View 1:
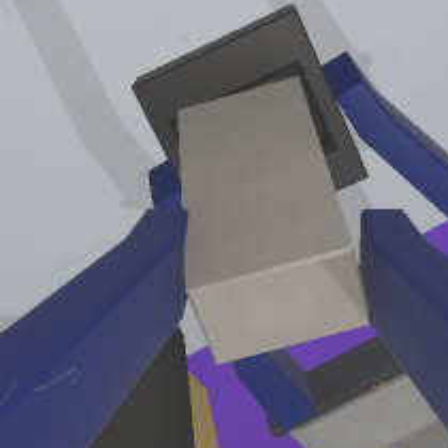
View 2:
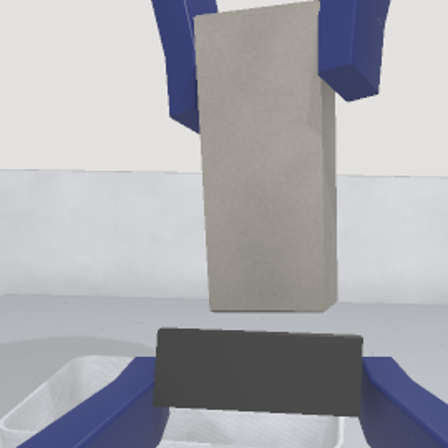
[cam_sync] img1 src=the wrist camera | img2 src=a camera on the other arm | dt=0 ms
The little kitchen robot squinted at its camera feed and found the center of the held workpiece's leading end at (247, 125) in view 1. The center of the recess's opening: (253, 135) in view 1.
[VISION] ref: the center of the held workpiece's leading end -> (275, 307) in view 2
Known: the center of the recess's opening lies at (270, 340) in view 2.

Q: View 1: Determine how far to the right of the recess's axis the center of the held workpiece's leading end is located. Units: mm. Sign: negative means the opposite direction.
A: -1.9

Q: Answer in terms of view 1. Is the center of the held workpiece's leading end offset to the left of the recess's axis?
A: yes

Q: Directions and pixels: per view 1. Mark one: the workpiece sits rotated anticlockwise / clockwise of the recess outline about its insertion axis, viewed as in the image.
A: clockwise

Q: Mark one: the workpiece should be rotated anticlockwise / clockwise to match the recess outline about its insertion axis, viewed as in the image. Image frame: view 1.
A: anticlockwise

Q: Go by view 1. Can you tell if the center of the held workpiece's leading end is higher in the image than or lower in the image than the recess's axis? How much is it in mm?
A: higher, 5.1 mm

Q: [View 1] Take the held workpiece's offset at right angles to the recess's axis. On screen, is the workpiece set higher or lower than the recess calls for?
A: higher

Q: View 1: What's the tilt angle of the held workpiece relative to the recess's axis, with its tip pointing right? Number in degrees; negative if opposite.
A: -4

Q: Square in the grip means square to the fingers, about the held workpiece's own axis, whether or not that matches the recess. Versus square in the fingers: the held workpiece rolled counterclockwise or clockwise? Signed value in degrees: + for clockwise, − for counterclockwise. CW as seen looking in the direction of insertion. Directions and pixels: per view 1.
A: -14

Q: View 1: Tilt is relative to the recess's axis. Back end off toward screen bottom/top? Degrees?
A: Toward screen bottom, 16°
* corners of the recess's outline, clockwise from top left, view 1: (177, 124), (295, 68), (329, 146), (214, 198)
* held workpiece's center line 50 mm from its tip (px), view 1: (266, 228)
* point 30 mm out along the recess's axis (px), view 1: (256, 160)
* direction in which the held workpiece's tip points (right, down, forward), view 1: [-0.09, -0.57, 0.81]
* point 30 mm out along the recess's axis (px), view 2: (275, 238)
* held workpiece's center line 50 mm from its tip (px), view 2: (269, 130)
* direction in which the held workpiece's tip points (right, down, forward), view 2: [0.04, 0.97, 0.22]
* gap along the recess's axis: 10.4 mm
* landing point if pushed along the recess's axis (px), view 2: (273, 342)
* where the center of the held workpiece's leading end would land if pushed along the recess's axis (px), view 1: (247, 118)
